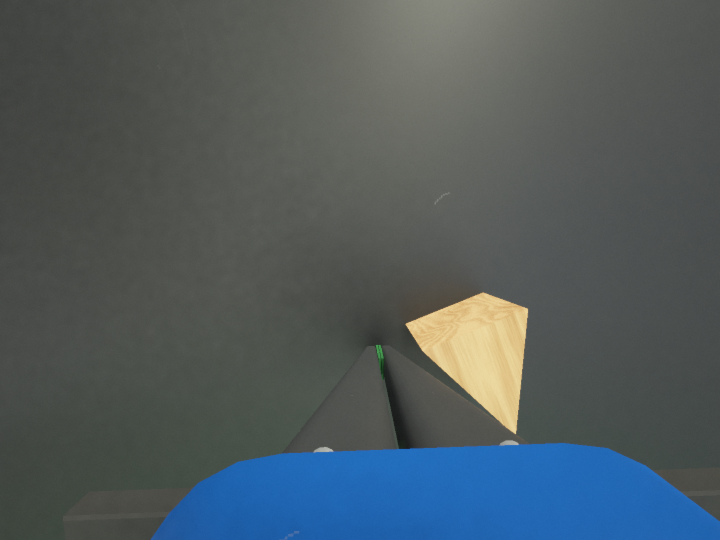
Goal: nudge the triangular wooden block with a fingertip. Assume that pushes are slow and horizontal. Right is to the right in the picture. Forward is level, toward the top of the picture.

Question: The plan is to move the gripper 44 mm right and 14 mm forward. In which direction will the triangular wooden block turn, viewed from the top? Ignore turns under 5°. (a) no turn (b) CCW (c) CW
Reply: c

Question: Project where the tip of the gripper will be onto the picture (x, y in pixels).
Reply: (462, 328)

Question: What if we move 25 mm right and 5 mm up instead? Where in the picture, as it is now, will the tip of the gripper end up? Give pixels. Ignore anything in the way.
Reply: (428, 357)
